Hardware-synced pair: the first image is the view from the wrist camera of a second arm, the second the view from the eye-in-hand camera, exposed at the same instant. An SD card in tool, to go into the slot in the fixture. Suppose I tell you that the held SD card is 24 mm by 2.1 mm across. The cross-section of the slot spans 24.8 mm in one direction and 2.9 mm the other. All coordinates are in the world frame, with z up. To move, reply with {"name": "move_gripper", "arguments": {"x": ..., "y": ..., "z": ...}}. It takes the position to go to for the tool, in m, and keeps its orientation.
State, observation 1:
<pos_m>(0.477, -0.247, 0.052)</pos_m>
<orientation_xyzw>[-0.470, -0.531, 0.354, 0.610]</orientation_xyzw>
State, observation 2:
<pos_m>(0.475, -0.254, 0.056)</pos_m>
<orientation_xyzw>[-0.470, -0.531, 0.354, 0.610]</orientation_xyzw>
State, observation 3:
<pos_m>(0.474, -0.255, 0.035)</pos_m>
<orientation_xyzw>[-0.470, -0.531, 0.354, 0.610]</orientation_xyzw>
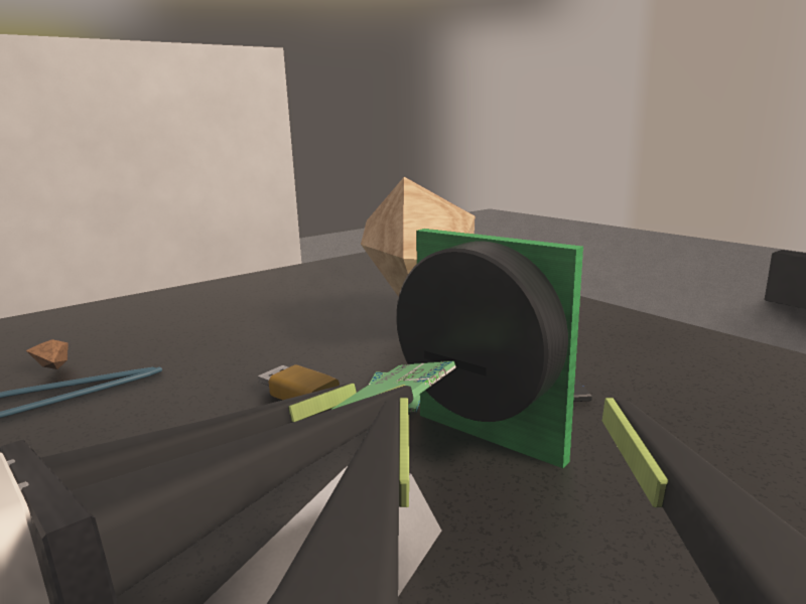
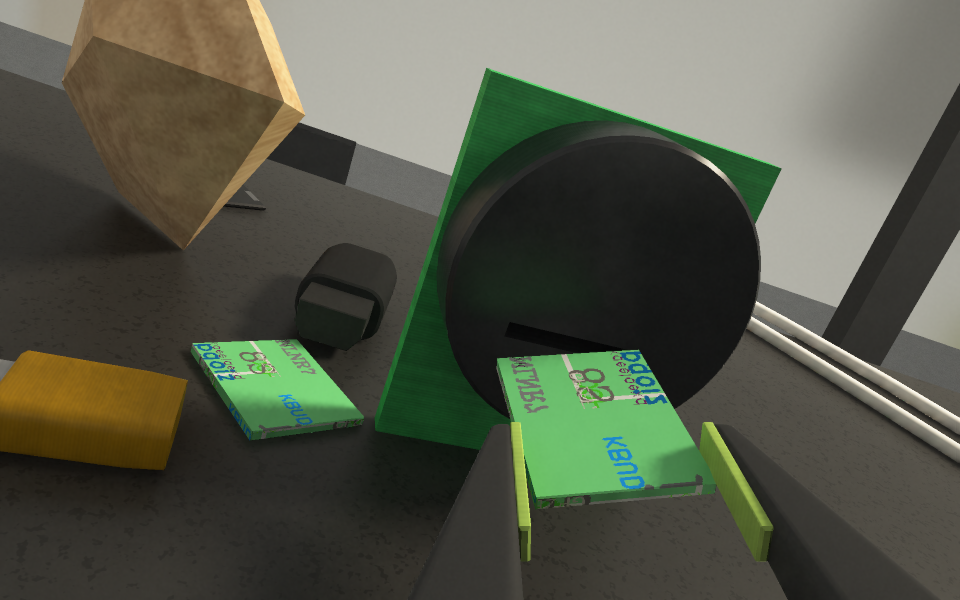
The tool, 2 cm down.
{"name": "move_gripper", "arguments": {"x": 0.474, "y": -0.255, "z": 0.015}}
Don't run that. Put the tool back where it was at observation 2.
{"name": "move_gripper", "arguments": {"x": 0.475, "y": -0.254, "z": 0.056}}
